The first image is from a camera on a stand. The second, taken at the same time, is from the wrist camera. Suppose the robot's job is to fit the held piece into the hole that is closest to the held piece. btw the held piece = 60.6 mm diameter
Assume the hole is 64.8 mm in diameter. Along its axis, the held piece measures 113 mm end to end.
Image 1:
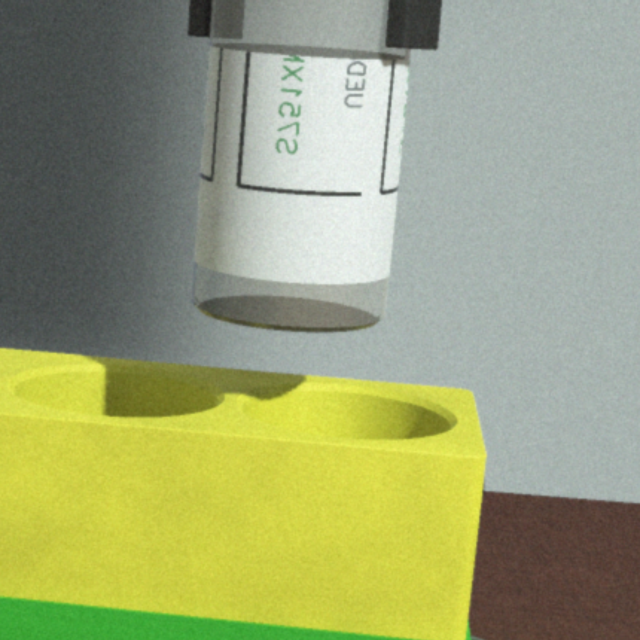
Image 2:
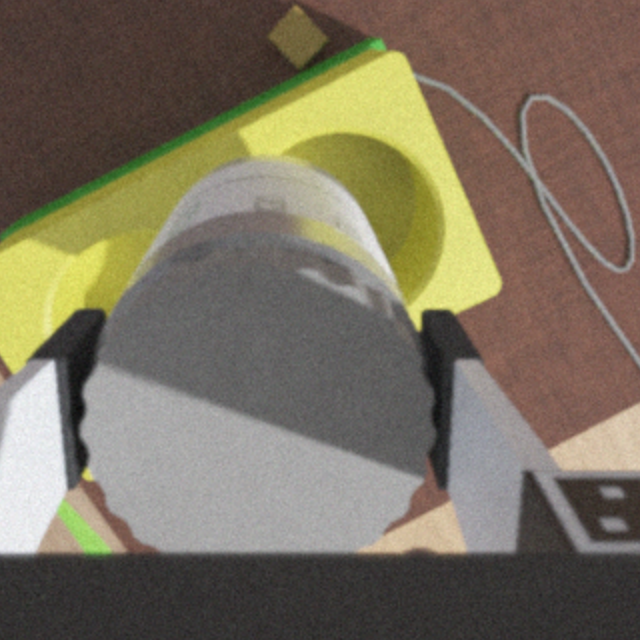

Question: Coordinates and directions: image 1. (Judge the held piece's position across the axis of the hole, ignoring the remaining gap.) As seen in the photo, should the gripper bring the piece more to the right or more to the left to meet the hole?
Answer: It should bring it more to the right.
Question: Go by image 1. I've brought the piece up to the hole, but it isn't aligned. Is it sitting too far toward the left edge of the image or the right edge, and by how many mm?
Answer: The left edge, 21 mm
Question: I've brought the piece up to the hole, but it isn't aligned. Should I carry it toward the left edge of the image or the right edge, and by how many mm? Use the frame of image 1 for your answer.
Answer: The right edge, 21 mm
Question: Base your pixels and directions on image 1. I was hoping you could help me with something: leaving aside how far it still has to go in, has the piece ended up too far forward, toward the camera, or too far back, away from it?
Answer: back
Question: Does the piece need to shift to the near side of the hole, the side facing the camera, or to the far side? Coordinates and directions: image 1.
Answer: near
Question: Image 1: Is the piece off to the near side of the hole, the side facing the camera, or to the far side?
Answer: far
